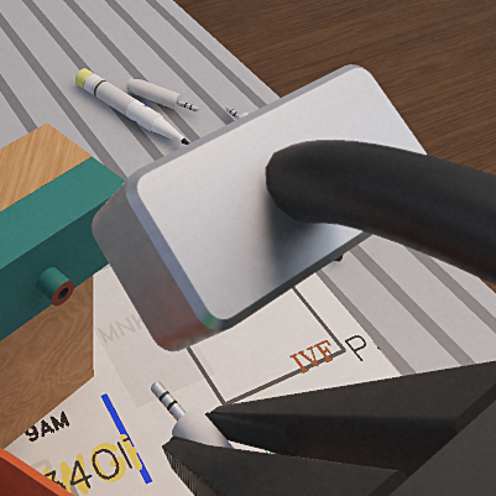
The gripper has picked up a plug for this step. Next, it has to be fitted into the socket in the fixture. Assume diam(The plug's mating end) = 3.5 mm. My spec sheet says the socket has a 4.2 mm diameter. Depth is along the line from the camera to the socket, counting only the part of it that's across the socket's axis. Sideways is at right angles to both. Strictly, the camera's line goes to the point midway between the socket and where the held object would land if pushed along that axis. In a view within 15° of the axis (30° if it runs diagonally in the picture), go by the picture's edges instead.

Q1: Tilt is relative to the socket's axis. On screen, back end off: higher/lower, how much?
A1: Lower, 6.6°
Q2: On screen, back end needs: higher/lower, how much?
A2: Higher, 6.6°
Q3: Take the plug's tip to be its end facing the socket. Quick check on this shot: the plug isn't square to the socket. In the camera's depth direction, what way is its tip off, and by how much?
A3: Away from the camera, 3.5°
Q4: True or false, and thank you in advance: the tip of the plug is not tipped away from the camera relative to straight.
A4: False
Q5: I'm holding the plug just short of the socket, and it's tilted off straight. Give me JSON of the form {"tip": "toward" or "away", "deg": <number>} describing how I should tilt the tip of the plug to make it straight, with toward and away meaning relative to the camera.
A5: {"tip": "toward", "deg": 3.5}
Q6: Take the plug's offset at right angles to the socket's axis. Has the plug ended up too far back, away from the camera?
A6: Yes
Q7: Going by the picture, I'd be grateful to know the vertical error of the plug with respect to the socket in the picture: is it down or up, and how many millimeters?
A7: Down, 1.9 mm
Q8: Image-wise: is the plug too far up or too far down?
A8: Too far down
